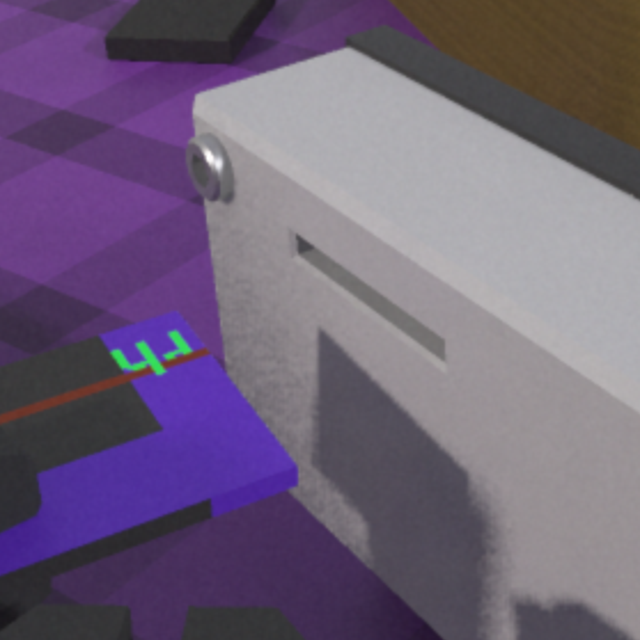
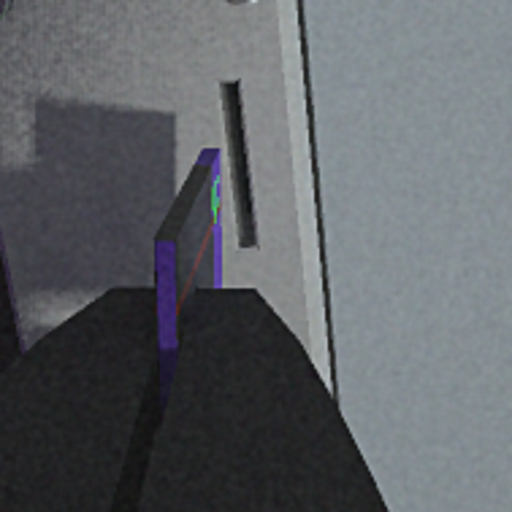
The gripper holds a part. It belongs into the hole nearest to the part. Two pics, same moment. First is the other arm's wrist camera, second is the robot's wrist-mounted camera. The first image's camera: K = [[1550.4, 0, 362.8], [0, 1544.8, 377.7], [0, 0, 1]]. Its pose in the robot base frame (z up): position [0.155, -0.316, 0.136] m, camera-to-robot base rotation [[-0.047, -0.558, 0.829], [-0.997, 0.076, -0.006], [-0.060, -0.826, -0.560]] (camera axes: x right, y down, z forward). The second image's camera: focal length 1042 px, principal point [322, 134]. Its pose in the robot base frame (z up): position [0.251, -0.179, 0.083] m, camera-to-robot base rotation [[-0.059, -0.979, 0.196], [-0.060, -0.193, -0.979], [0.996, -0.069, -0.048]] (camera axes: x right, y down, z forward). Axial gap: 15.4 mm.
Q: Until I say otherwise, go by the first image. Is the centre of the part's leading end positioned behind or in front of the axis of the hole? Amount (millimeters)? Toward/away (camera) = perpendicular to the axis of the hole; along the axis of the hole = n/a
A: 2 mm in front
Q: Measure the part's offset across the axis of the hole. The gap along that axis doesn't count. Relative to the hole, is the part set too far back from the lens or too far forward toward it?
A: Too far forward toward the lens, 2 mm.
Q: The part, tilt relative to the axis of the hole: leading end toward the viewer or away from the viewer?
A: Toward
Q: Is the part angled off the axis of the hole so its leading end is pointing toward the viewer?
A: Yes
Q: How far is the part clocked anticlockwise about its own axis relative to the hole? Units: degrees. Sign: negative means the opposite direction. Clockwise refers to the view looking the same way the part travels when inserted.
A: -5.2
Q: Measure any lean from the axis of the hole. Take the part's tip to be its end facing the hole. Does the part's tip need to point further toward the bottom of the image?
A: No
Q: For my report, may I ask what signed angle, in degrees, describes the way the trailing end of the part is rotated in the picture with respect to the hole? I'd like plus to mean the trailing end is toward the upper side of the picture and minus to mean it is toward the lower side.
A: +3.0°
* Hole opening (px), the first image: [362, 296]
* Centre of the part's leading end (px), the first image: [235, 392]
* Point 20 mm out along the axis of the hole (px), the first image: [164, 374]
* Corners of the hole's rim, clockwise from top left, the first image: [291, 234], [441, 342], [442, 366], [293, 256]
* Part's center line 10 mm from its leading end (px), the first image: [124, 430]
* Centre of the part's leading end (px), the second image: [213, 241]
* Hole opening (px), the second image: [238, 168]
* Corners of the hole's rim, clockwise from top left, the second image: [219, 83], [237, 82], [256, 248], [238, 249]
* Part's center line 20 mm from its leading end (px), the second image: [188, 307]
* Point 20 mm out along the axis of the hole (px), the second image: [221, 230]
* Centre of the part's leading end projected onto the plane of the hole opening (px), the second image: [226, 193]
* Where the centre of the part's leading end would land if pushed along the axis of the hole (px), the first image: [385, 331]
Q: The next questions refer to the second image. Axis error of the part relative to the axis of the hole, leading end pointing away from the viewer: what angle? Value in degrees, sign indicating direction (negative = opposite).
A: 4.8
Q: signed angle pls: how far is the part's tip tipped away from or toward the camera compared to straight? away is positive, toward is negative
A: +4.8°
